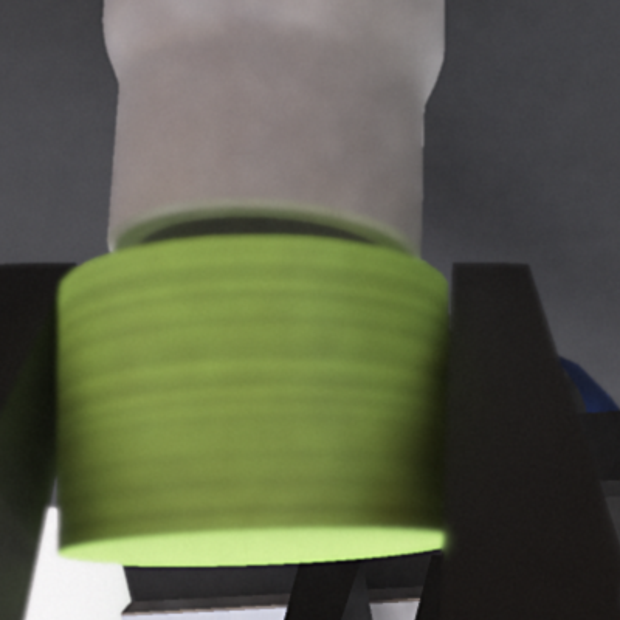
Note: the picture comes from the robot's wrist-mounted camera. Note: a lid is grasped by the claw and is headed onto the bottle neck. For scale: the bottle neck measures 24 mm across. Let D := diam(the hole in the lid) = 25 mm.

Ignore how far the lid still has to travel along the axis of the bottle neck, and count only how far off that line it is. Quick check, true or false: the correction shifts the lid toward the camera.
True
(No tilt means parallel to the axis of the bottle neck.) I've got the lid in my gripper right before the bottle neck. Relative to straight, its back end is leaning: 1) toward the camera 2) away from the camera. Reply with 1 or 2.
2
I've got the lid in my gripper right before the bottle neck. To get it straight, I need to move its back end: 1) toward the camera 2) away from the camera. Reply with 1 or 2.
1
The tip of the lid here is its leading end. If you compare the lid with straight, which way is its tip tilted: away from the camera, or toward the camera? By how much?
Toward the camera, 2 degrees
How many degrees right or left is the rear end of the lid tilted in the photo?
3° right.
